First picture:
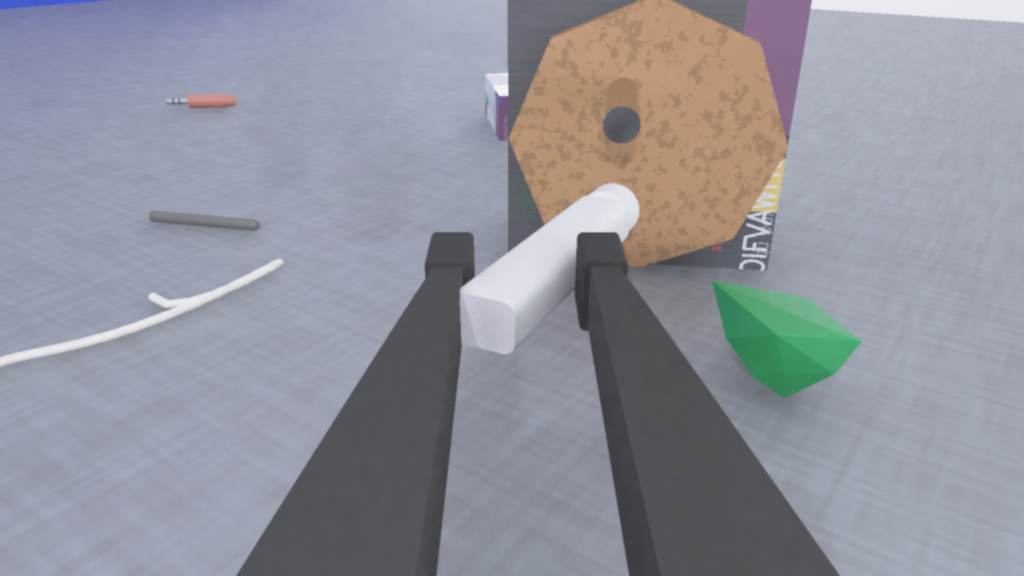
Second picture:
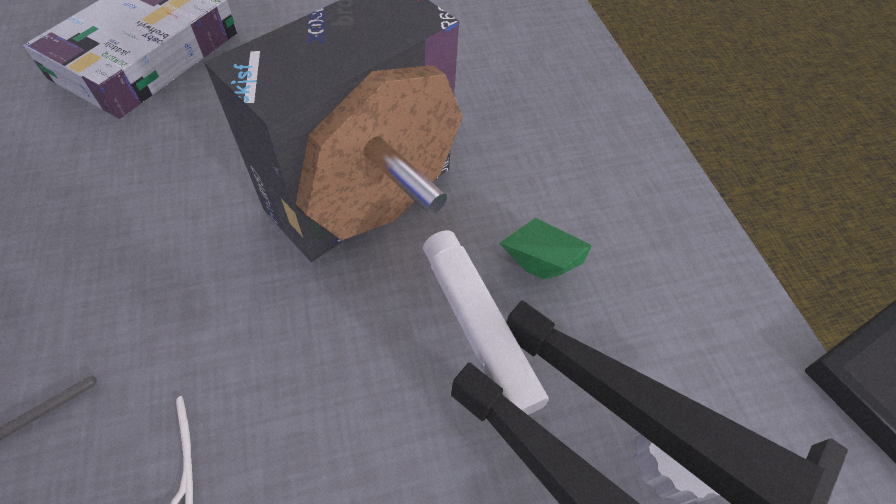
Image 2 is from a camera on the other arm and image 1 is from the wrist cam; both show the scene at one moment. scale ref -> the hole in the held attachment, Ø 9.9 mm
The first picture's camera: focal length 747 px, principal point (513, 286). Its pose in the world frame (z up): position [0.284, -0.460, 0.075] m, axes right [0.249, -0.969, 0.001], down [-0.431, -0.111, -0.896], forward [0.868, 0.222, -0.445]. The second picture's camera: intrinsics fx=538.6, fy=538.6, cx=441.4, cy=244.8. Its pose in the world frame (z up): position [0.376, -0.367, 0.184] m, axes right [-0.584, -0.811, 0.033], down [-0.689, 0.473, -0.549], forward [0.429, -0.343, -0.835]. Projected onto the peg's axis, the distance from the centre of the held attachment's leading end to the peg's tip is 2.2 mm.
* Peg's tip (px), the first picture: (621, 125)
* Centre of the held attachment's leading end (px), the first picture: (614, 208)
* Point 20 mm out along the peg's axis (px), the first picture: (621, 147)
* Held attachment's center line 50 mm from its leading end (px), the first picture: (534, 277)
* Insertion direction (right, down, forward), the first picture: [0.14, -0.44, 0.89]
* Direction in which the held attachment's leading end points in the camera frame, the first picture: [0.44, -0.37, 0.82]
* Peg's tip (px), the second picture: (437, 204)
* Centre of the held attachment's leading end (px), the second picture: (438, 241)
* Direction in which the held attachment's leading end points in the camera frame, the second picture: [-0.41, -0.75, 0.52]
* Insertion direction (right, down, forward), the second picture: [-0.67, -0.63, 0.39]
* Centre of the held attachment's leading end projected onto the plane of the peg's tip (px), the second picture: (435, 238)
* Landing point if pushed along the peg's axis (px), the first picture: (614, 205)

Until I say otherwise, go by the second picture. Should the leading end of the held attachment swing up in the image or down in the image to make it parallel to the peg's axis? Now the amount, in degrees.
Down, 16°

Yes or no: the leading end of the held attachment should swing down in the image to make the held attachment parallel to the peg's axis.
Yes

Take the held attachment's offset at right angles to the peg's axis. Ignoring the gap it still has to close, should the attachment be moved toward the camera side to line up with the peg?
Yes

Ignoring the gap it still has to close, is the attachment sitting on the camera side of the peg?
No

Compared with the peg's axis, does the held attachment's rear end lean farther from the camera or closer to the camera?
Closer

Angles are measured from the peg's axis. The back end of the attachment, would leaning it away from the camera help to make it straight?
Yes

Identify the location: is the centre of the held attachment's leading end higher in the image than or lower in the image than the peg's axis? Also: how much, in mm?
Lower, 10 mm

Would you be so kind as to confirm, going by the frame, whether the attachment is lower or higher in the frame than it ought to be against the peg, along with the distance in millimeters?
Lower, 10 mm
